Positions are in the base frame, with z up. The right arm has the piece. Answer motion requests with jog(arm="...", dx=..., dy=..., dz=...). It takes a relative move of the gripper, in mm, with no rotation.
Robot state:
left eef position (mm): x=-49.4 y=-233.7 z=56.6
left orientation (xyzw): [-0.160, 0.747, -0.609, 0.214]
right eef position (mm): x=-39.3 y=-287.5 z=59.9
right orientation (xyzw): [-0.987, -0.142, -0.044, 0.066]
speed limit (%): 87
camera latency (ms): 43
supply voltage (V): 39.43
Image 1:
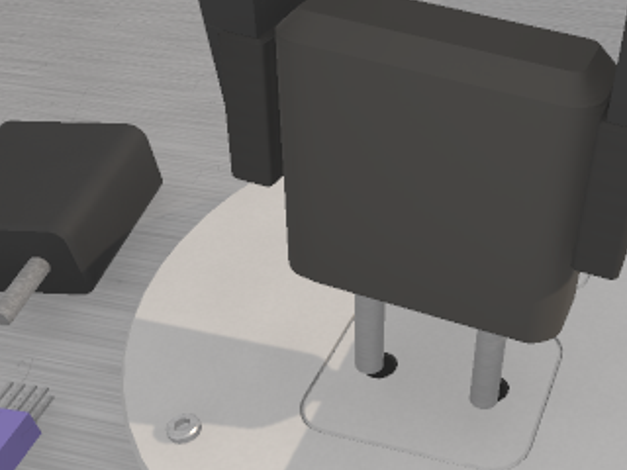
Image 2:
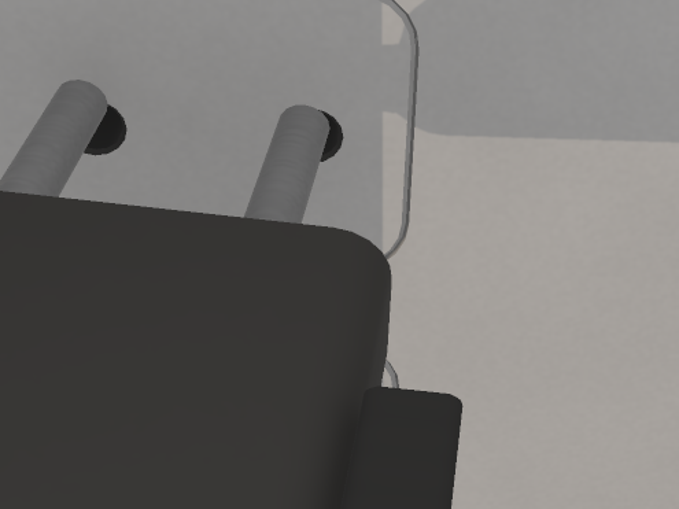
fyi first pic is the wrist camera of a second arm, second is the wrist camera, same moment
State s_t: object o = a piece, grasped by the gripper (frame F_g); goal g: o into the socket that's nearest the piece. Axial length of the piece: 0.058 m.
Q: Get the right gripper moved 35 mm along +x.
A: jog(arm="right", dx=35.0, dy=0.0, dz=0.0)
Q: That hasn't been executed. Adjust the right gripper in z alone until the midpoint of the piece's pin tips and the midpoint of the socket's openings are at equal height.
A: jog(arm="right", dx=0.0, dy=0.0, dz=-2.8)
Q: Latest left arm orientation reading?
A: [-0.160, 0.747, -0.609, 0.214]
